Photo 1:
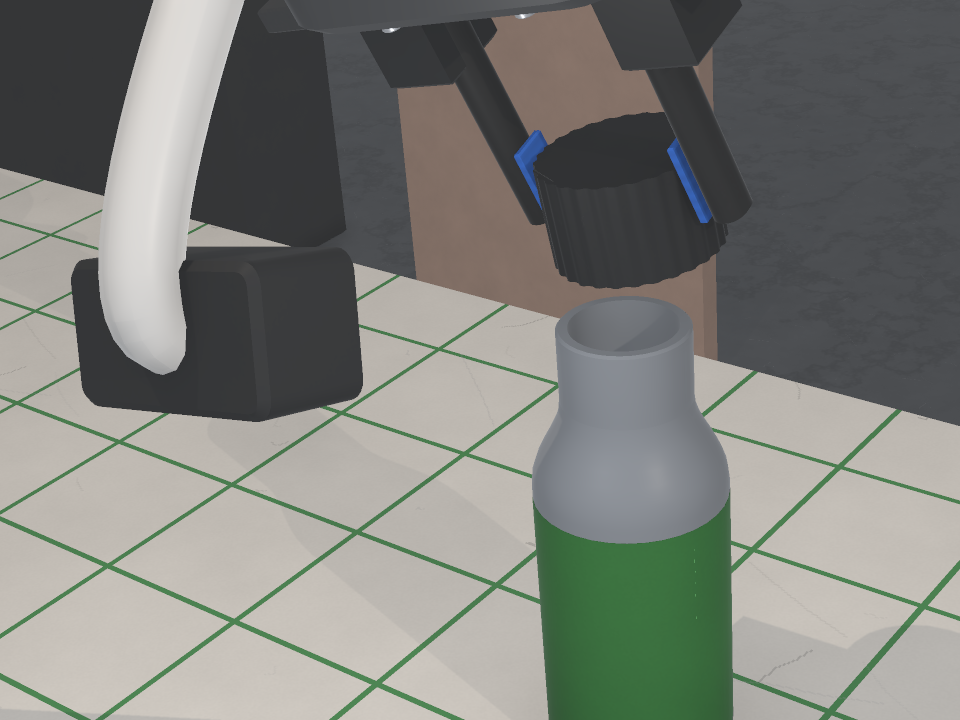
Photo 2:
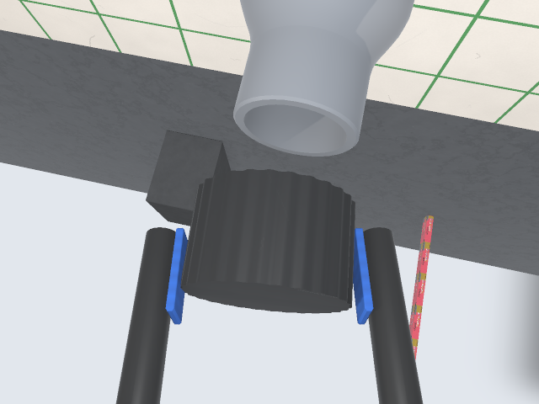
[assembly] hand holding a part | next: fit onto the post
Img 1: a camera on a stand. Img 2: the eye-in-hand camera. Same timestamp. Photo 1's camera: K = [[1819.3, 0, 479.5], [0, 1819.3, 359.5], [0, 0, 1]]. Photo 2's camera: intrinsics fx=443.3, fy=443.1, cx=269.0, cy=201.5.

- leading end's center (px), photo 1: (640, 246)
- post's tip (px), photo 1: (623, 325)
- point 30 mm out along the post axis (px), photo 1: (618, 197)
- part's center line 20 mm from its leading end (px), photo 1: (623, 162)
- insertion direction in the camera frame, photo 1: [0.08, 0.88, 0.47]
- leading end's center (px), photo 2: (275, 203)
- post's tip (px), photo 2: (294, 131)
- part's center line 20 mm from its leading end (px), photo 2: (266, 286)
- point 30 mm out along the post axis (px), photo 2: (267, 255)
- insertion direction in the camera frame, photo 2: [0.21, -0.94, 0.25]
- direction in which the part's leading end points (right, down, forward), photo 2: [0.10, -0.93, 0.36]
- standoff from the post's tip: 17 mm
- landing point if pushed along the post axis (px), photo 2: (289, 141)
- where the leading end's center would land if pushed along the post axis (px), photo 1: (643, 314)
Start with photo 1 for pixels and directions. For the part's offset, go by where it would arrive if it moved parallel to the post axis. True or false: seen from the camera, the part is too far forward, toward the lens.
False
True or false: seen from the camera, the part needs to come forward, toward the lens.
True
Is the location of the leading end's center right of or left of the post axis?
right
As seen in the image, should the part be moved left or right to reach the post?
Left
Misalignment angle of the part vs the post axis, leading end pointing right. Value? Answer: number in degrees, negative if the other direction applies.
9
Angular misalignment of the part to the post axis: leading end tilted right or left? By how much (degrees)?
right, 9°
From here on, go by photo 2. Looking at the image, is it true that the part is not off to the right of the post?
Yes
